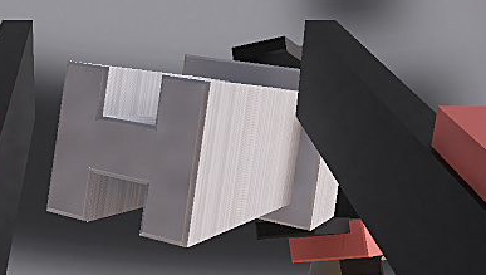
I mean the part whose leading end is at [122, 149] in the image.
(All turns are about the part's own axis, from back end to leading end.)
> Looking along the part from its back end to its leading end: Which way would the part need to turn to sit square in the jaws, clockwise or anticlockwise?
clockwise
